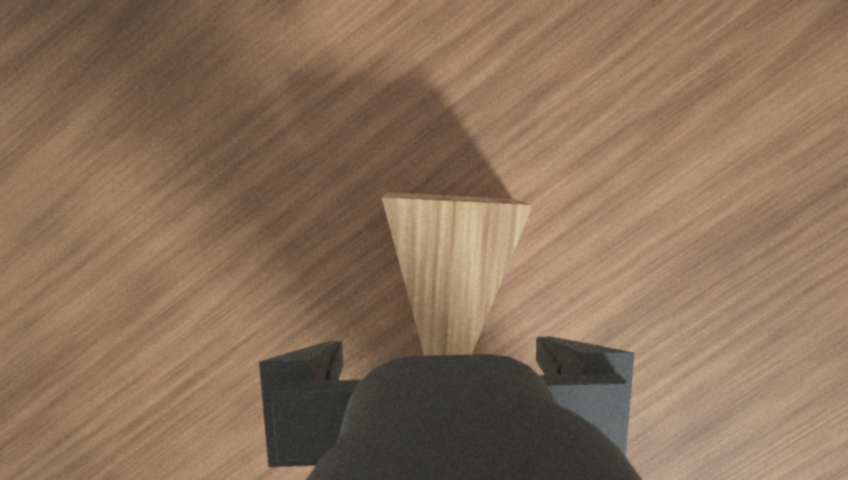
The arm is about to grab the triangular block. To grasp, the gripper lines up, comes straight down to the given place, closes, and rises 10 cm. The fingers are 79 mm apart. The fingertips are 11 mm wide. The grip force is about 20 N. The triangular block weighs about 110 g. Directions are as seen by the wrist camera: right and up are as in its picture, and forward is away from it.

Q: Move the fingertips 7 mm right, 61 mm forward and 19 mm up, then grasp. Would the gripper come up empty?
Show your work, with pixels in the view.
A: Open fingertips: (377, 289) and (518, 286)
Their height above the table: 19 mm
Way in: clear.
The fingers overlap it by 20 mm from their tips.
Width at the pads: 46 mm
Once gripped, the pads press on it about 15° from head-on.
Weight: about 110 g
Center of mass: (449, 270), 10 mm horizontally from the middle of where it's gripped
The pads can hold that.
Answer: No

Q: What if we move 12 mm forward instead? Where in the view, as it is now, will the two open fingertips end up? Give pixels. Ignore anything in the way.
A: (348, 345) and (528, 341)

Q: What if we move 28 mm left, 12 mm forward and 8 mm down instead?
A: (283, 363) and (463, 358)

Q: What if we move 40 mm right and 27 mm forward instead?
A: (439, 337) and (603, 333)

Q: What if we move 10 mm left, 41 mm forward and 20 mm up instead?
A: (339, 292) and (494, 289)
